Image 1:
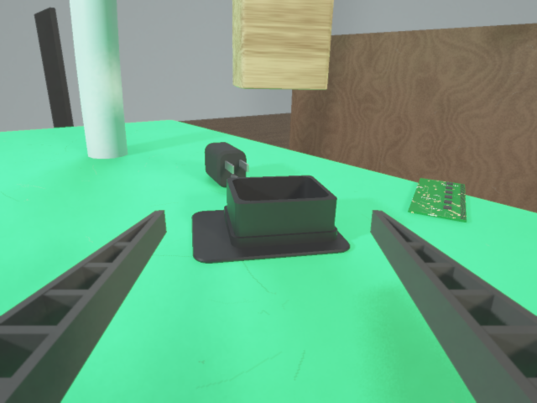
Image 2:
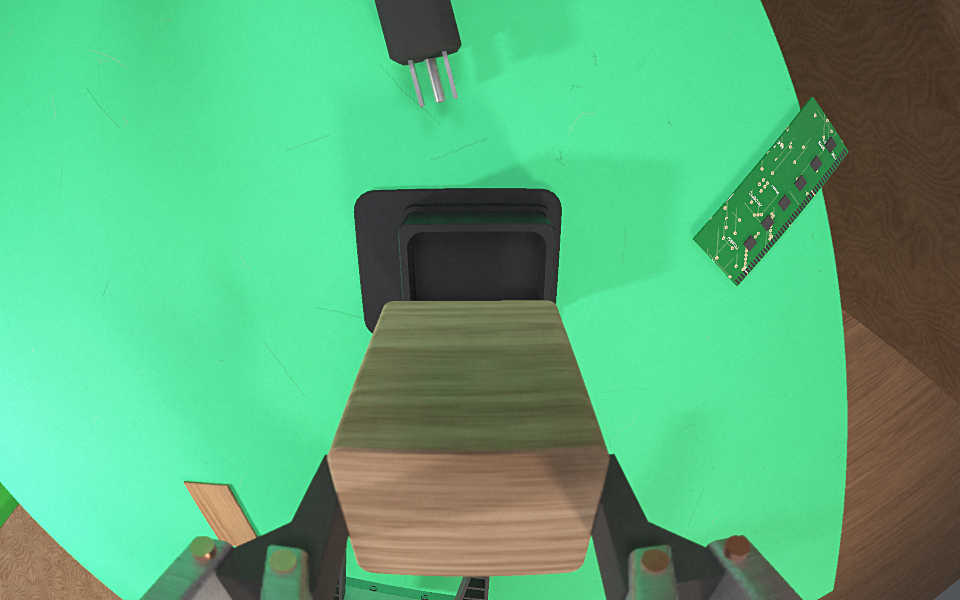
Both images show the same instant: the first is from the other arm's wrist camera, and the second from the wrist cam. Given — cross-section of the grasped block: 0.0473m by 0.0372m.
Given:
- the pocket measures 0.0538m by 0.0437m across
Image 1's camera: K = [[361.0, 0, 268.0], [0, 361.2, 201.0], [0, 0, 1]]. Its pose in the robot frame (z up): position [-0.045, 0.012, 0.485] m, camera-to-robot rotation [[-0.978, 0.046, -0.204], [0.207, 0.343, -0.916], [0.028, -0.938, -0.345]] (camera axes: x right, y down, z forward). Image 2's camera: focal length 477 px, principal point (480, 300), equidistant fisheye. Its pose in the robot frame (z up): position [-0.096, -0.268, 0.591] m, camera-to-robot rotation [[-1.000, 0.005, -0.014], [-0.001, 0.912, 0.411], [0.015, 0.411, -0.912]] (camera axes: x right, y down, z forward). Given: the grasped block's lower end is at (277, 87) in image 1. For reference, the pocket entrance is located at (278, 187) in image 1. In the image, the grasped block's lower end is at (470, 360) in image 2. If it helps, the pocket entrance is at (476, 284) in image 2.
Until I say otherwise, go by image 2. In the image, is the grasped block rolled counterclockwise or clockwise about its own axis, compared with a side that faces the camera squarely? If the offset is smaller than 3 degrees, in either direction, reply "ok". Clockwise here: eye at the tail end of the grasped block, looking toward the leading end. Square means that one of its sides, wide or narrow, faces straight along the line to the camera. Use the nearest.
ok
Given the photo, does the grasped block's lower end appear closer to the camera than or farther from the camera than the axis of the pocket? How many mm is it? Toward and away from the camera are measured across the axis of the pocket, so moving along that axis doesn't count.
Closer, 1.5 mm
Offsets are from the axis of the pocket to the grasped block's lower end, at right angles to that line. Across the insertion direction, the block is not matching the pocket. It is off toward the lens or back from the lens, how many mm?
Toward the lens, 1.5 mm.
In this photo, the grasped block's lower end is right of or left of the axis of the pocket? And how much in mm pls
Left, 2.3 mm
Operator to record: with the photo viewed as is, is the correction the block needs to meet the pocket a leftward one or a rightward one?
Rightward
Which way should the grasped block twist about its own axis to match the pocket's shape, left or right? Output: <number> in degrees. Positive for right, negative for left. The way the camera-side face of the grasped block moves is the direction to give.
0
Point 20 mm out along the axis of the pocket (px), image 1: (279, 155)
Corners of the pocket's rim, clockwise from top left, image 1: (231, 178), (308, 176), (332, 197), (240, 201)
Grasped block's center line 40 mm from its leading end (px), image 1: (280, 8)
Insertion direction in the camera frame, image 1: [-0.03, 0.94, 0.34]
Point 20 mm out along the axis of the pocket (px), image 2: (477, 306)
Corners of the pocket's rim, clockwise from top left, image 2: (406, 232), (547, 231), (541, 333), (412, 333)
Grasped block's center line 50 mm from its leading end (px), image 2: (469, 491)
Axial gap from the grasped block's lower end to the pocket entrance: 59.1 mm
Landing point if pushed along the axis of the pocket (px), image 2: (471, 281)
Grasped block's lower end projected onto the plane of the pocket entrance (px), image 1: (274, 186)
